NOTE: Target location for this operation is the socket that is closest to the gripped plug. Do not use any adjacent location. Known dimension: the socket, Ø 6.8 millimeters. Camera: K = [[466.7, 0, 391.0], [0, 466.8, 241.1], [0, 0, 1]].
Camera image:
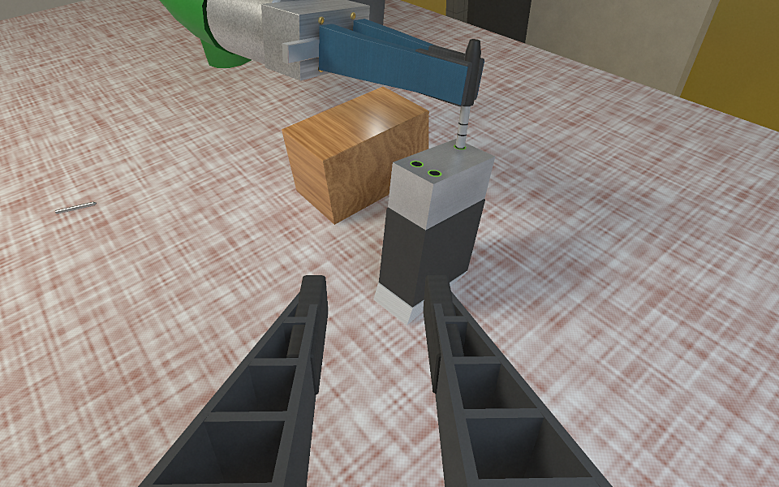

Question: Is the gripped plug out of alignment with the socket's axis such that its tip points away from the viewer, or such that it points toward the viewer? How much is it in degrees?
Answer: toward, 1°

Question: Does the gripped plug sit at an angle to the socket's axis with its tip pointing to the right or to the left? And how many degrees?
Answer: right, 3°

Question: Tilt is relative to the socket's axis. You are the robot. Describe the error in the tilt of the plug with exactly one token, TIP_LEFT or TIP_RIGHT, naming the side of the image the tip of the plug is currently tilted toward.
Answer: TIP_RIGHT

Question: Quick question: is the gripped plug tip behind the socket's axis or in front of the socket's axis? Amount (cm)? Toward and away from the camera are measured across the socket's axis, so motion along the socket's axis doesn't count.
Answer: in front, 0.37 cm

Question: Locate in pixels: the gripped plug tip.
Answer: [460, 146]

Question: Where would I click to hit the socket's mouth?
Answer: [459, 147]

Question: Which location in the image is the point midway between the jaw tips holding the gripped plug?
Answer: [472, 82]

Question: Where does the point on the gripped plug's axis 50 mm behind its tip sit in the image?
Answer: [470, 72]

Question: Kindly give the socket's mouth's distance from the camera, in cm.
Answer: 33.6 cm

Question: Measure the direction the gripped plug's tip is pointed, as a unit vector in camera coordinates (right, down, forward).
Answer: [-0.05, 0.83, 0.56]

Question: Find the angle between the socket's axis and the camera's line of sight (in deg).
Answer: 67°

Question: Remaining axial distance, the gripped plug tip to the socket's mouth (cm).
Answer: 0.17 cm

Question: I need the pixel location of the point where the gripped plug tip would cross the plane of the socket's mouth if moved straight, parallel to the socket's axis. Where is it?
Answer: [459, 149]
